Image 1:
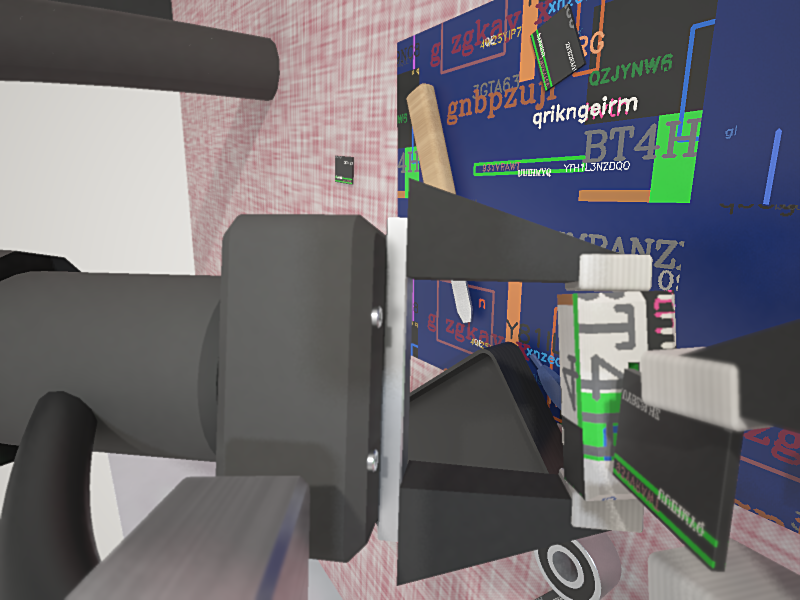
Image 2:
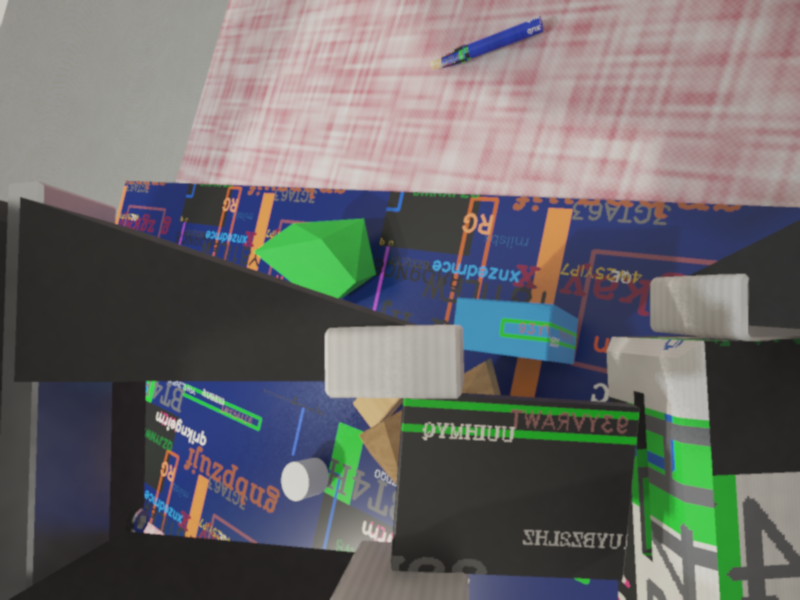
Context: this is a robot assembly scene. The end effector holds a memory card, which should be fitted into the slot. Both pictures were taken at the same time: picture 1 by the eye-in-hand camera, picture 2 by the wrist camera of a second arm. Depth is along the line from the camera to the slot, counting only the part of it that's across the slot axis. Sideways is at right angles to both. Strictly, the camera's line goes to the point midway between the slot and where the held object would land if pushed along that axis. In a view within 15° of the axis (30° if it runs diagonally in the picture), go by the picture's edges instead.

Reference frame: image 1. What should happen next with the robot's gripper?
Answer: Tilt the memory card's back end 5 degrees up in the image and 3 degrees toward the camera, pivoting on its leading end. Roll it 6 degrees counterclockwise, as seen from its back end. Shift the memory card 2.7 mm up in the image and 5.4 mm away from the camera. Then guide it straight in.

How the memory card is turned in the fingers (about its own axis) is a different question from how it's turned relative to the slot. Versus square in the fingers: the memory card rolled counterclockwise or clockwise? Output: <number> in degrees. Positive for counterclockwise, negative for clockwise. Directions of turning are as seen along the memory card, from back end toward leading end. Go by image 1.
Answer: -6
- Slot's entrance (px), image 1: [635, 415]
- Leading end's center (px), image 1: [622, 422]
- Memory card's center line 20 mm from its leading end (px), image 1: [679, 462]
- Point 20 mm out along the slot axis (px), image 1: [691, 441]
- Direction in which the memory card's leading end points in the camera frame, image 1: [-0.02, -0.09, 1.00]
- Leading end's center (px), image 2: [627, 491]
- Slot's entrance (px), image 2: [642, 474]
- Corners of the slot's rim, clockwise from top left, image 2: [633, 390], [644, 393], [653, 562], [641, 553]
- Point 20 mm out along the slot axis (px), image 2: [513, 479]
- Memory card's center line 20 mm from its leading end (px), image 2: [485, 483]
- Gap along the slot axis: 5.8 mm
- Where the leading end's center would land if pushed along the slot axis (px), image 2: [668, 489]
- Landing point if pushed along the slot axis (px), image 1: [610, 415]
